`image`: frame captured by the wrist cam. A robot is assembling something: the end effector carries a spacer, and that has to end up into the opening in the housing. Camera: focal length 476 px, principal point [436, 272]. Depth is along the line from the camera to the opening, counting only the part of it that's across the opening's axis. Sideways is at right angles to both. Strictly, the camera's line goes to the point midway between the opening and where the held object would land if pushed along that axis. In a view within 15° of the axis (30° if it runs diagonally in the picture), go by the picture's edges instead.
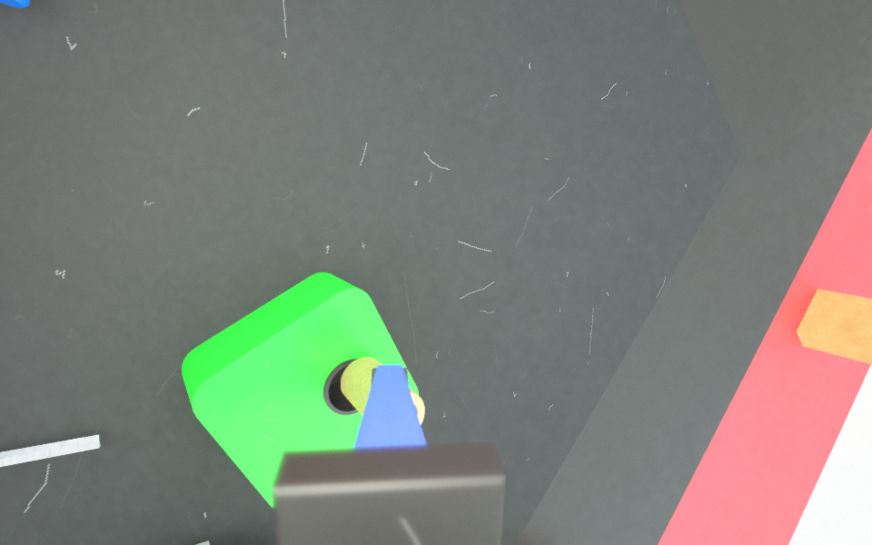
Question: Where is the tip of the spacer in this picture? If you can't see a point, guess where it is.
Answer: [362, 379]

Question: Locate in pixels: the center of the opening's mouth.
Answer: [352, 387]

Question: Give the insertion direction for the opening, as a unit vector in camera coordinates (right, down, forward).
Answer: [-0.55, -0.19, 0.82]

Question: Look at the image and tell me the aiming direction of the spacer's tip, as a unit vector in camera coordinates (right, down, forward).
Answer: [-0.53, -0.21, 0.82]

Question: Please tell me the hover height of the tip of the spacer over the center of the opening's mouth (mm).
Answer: 1 mm

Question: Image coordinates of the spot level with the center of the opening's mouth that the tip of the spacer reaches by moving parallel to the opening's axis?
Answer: [361, 378]

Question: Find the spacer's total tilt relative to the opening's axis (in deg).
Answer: 2 degrees
